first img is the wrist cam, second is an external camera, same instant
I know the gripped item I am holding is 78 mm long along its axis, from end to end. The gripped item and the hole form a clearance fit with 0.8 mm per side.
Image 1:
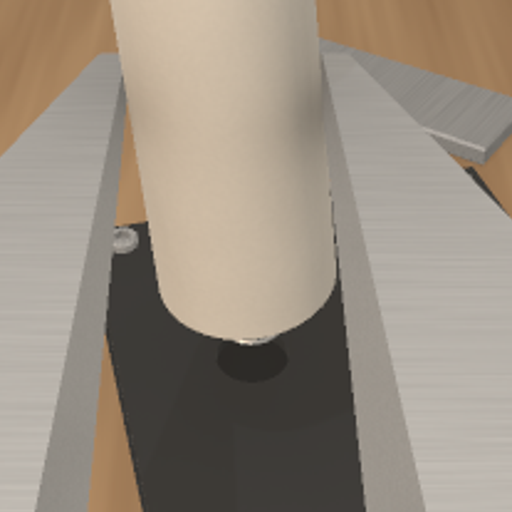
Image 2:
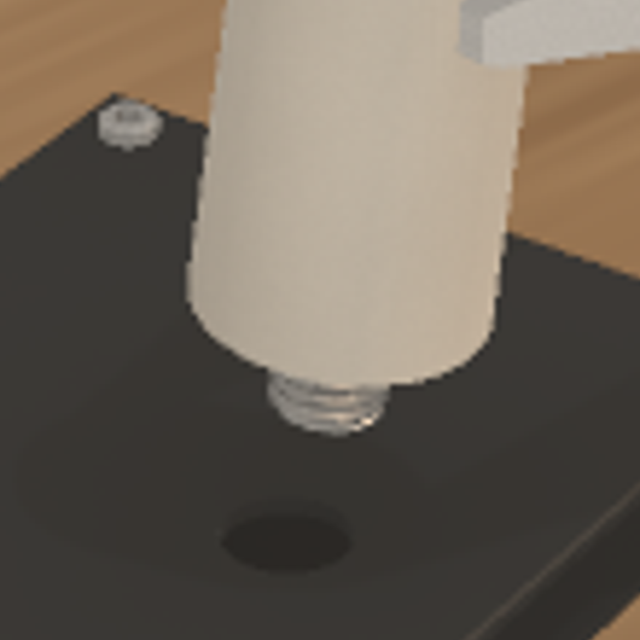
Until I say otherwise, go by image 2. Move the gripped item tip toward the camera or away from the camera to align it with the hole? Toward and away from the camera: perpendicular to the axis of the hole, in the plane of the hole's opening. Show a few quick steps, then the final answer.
Image 2: tip at (326, 402), hole at (287, 535)
Image 1: tip at (253, 321), hole at (252, 355)
Let g be the gap along the axis, d the offset away from image 2's camera, and s the offset to the right in image 2
s ≈ 3.1 mm
In image 2 it looks 11.2 mm out along the axis: 0.83 g + 0.56 d = 11.2
In image 1 it looks 4.9 mm out along the axis: 0.71 g - 0.49 d - 0.5 s = 4.9
Solving: g = 11.3 mm, d = 3.2 mm
Answer: toward

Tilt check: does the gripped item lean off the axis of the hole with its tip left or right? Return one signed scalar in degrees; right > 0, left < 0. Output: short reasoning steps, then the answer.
Tip at (326, 402)
30 mm back along its center line: (368, 96)
If it were straight, that would be at (332, 93)
The difference has a component of 35.9 px right
At about 12.28 px/mm, that's 35.9 / 12.28 = 2.9 mm
Its upper end leans asin(2.9 / 30) = 6° that way, so its tip points left
Answer: -6
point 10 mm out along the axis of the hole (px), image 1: (251, 307)
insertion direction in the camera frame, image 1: [0.04, 0.85, 0.53]
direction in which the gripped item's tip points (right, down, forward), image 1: [0.10, 0.80, 0.59]
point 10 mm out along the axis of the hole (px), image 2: (288, 436)
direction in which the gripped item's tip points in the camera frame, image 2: [-0.11, 0.79, 0.60]
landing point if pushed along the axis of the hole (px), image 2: (324, 513)
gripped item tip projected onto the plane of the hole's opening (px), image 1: (254, 376)
